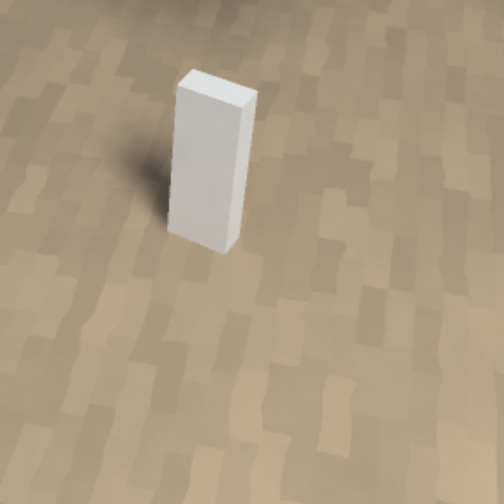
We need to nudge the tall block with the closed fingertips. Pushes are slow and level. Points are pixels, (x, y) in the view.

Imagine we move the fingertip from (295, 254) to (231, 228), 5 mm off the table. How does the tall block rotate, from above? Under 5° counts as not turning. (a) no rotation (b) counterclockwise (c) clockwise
b
